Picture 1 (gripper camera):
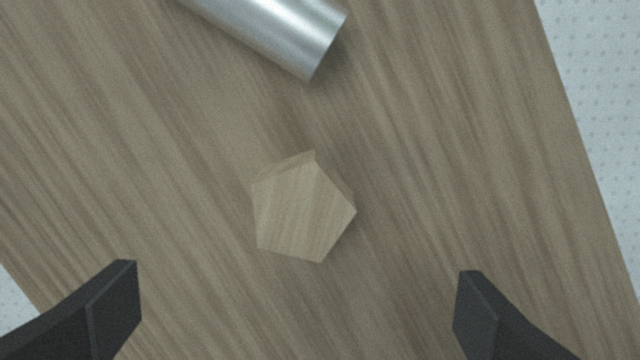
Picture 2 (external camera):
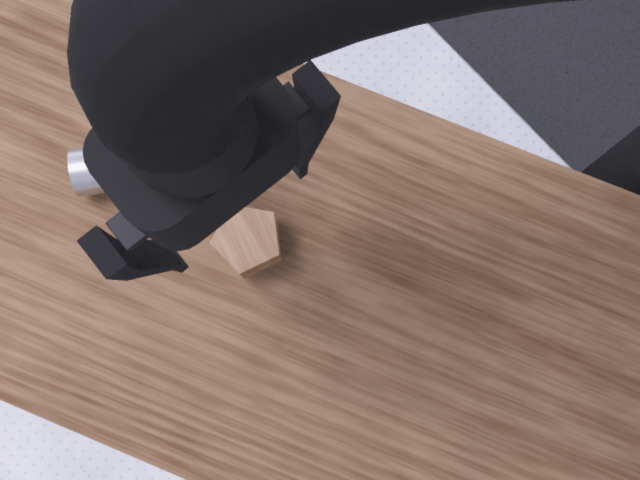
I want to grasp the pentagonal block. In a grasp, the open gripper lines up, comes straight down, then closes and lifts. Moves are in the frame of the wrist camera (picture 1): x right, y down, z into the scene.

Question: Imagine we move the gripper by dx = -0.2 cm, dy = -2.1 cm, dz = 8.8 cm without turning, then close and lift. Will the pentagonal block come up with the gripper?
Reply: Yes.

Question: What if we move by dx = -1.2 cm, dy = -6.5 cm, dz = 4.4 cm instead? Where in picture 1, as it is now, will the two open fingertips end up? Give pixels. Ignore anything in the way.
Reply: (160, 89) and (384, 97)

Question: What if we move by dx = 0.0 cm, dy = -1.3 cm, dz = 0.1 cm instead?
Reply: (141, 242) and (454, 252)

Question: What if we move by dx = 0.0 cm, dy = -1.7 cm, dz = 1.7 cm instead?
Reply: (164, 220) and (436, 229)
